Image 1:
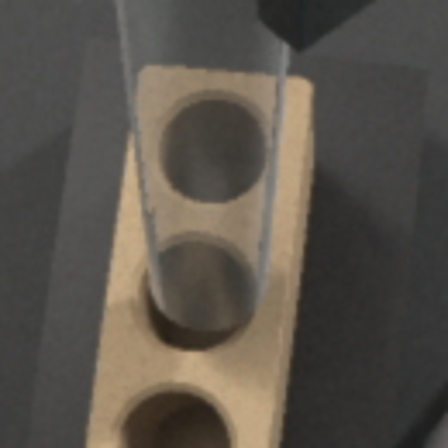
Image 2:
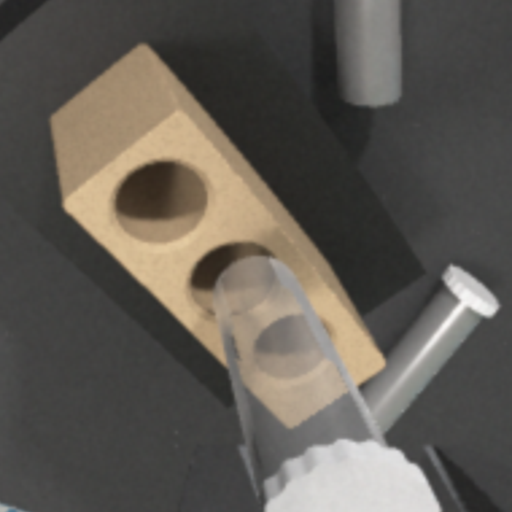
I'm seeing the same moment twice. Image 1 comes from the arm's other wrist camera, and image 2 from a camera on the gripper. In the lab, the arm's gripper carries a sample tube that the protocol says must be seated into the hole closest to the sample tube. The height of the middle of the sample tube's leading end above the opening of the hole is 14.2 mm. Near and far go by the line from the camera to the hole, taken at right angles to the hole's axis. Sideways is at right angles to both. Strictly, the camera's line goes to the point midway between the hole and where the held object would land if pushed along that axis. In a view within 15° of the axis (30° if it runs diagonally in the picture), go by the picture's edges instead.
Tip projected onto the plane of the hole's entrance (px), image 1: (214, 291)
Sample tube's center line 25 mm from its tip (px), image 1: (207, 223)
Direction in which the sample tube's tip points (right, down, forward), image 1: [0.00, 0.32, 0.95]
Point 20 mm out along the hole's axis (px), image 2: (250, 322)
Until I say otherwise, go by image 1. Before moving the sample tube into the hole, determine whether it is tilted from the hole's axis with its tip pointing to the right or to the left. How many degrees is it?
5° left
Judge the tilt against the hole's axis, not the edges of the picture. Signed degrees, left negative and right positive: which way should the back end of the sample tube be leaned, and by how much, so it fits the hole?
-5°
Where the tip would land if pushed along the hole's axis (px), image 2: (244, 271)
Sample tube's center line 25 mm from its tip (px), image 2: (269, 328)
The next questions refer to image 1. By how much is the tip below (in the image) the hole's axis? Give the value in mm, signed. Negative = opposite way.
-0.8
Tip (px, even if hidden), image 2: (256, 297)
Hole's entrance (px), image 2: (234, 283)
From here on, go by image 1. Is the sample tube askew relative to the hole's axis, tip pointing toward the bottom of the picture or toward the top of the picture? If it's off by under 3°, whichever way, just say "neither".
Down
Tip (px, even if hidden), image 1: (208, 280)
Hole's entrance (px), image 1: (192, 294)
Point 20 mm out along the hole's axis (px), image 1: (181, 279)
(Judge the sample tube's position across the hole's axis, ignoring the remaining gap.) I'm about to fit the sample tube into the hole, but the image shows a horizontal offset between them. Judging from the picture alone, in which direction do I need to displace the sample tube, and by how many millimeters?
Left, 5.1 mm.
